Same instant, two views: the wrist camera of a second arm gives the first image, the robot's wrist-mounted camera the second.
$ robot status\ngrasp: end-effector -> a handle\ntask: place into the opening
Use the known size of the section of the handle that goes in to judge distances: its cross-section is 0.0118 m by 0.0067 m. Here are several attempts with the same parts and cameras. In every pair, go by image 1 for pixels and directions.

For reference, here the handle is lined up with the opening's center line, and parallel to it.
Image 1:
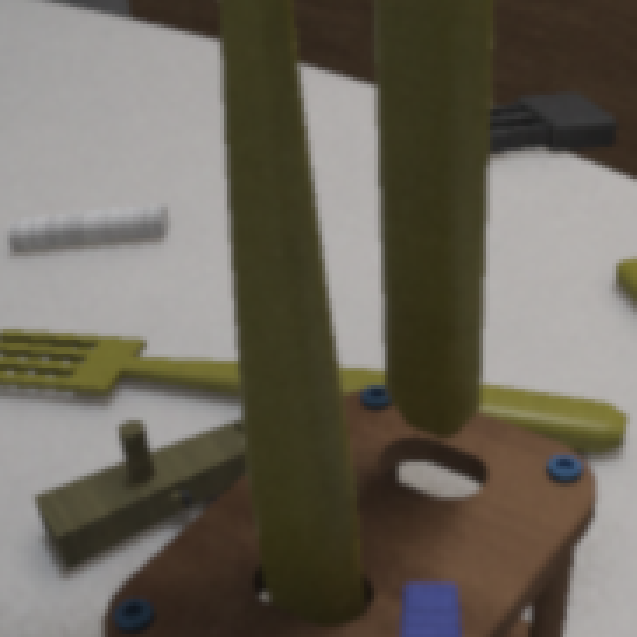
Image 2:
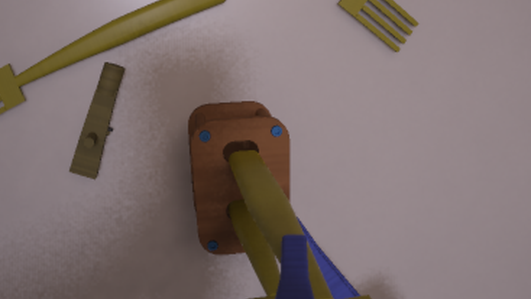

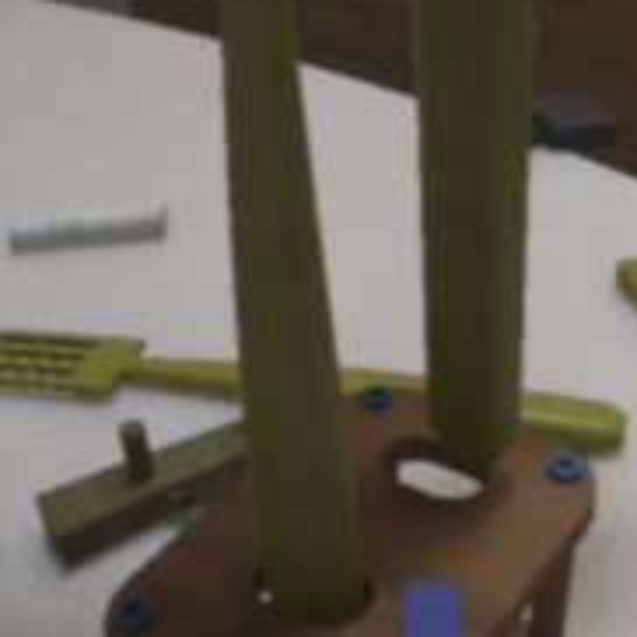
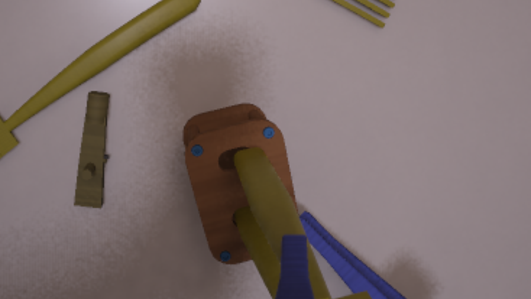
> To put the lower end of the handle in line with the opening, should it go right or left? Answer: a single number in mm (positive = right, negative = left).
-4.8

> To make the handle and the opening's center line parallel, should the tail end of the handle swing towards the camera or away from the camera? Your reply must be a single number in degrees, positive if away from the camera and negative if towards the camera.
-0.5

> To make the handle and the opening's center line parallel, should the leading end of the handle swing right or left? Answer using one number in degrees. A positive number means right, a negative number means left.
-1.2

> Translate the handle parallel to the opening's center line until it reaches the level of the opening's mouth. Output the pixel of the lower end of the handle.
(472, 470)

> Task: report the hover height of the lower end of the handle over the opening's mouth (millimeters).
2.9 mm

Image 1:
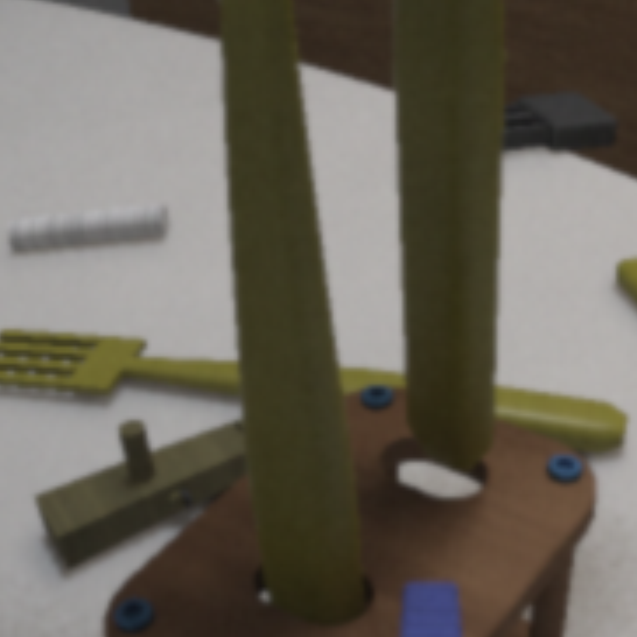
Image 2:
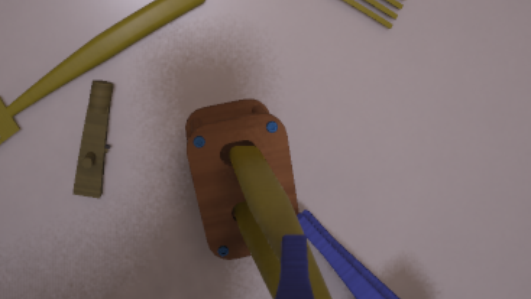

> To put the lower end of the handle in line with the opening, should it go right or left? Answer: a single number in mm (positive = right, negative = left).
-2.0

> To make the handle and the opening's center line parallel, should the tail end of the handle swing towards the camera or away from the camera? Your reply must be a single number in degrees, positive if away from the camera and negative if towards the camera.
1.9

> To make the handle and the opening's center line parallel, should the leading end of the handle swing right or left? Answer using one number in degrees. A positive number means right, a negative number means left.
-0.7

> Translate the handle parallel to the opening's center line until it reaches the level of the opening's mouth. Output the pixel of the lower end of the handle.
(449, 467)

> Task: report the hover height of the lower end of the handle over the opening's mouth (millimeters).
1.8 mm

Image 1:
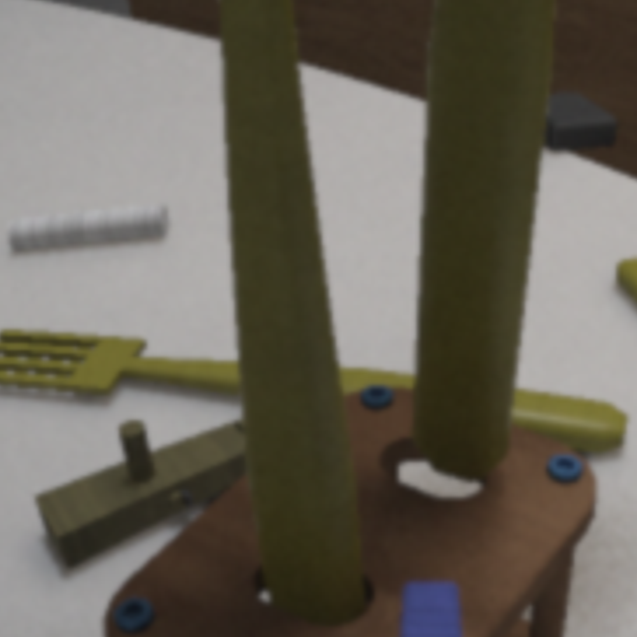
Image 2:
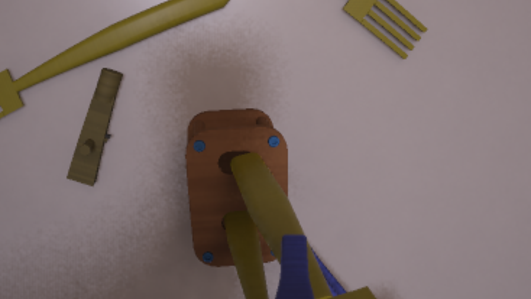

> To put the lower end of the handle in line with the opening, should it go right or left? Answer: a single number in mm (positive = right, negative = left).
-3.0

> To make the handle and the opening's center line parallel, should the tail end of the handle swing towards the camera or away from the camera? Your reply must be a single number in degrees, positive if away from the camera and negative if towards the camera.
0.5

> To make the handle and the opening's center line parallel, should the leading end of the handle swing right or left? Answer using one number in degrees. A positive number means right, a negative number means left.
2.6

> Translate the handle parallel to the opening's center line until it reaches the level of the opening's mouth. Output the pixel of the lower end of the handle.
(457, 470)

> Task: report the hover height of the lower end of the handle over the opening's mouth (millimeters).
0.3 mm

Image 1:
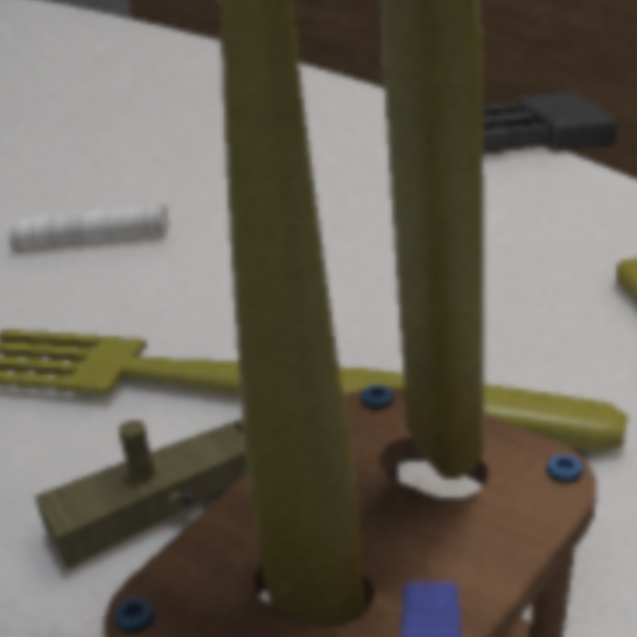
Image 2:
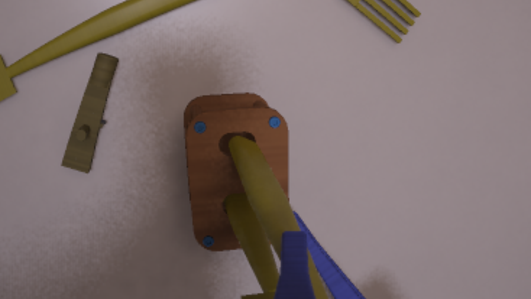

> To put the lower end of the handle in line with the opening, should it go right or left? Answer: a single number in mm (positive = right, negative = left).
-1.5

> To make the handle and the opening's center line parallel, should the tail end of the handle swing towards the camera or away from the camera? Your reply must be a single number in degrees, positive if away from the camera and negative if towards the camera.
3.2

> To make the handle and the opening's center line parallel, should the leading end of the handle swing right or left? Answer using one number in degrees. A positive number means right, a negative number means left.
-1.9

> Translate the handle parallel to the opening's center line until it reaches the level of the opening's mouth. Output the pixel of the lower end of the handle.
(445, 469)

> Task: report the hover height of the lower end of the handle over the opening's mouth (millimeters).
1.3 mm
